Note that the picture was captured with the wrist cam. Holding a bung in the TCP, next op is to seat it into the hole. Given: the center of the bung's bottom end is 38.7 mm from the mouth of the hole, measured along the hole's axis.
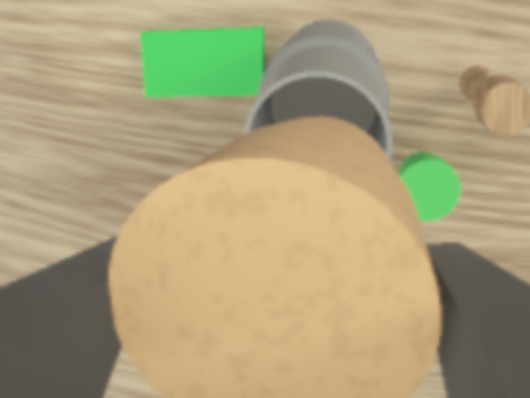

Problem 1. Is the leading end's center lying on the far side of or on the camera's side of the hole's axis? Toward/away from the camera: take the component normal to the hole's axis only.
camera's side

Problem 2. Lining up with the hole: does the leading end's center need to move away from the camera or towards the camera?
away

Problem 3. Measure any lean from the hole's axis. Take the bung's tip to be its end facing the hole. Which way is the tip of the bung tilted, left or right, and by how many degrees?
Right, 5 degrees

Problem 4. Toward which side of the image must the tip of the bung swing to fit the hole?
Left

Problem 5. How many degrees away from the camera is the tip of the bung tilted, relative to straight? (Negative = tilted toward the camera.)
3°

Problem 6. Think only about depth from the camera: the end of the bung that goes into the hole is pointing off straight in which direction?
Away from the camera
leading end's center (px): [318, 192]
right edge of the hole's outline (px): [386, 153]
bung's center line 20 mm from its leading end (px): [301, 235]
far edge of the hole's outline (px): [309, 208]
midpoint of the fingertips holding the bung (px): [284, 257]
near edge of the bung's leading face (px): [328, 117]
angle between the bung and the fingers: 8 degrees
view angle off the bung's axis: 19 degrees
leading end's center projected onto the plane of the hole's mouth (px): [325, 132]
